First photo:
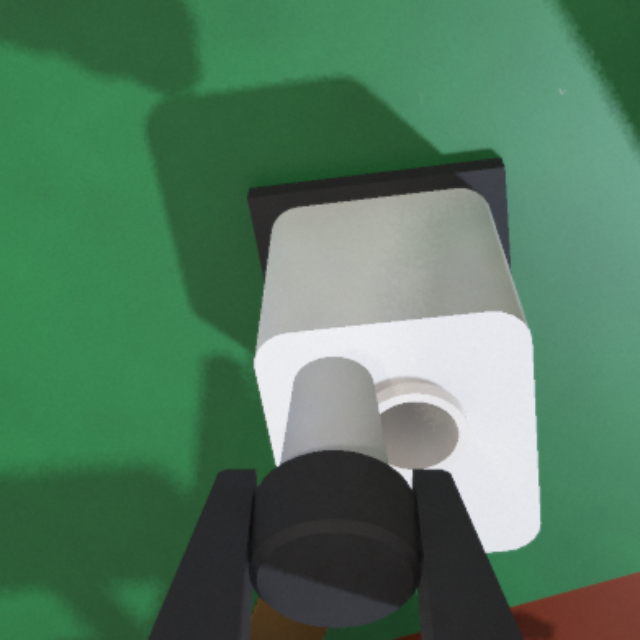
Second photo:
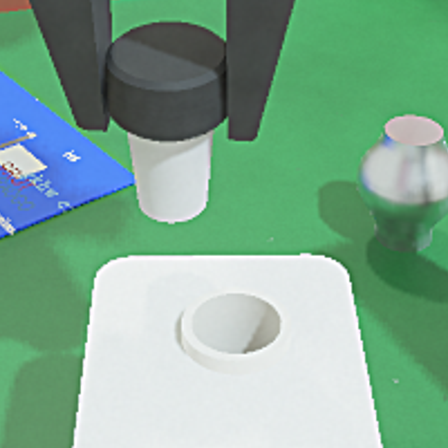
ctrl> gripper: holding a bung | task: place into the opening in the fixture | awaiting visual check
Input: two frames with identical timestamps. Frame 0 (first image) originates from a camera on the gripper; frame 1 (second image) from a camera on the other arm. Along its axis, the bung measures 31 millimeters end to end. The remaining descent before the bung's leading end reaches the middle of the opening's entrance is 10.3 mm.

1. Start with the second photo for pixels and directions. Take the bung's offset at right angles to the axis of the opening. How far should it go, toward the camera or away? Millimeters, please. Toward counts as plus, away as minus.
+21 mm
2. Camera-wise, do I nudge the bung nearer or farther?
nearer
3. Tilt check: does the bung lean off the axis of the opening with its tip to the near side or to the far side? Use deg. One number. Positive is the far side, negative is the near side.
5
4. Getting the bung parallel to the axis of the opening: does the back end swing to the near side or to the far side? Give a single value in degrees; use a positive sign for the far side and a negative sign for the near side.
5
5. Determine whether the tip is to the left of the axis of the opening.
yes
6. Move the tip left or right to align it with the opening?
right
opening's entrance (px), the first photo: [414, 436]
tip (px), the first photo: [333, 386]
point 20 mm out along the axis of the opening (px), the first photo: [424, 533]
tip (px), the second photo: [172, 199]
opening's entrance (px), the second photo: [236, 322]
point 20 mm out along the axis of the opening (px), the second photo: [237, 223]
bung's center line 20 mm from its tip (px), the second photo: [170, 107]
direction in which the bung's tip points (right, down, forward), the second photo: [-0.01, 0.83, 0.56]
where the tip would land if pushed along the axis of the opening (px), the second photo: [173, 246]
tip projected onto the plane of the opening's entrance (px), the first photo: [333, 343]
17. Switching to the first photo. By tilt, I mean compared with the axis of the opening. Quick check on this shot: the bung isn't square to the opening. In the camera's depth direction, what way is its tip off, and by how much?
Toward the camera, 5°
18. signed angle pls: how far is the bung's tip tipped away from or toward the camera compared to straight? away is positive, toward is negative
-5°
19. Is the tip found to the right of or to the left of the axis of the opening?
left
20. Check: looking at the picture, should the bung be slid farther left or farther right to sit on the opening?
Farther right
